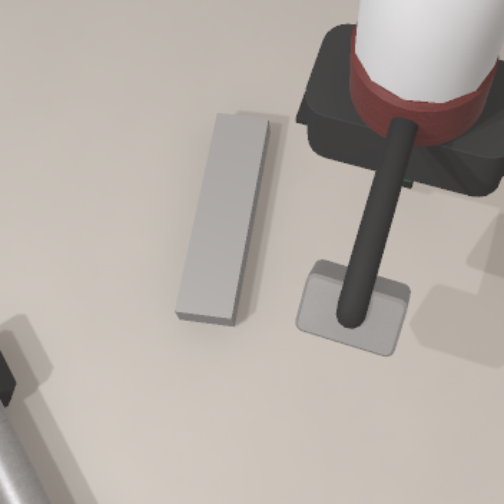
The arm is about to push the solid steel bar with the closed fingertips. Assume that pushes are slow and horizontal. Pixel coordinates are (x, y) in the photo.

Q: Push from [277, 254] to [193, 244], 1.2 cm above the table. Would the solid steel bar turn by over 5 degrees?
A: Yes

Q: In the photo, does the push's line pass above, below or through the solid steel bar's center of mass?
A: Below it

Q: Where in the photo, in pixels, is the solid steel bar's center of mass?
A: [225, 215]

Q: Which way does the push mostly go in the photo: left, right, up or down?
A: left
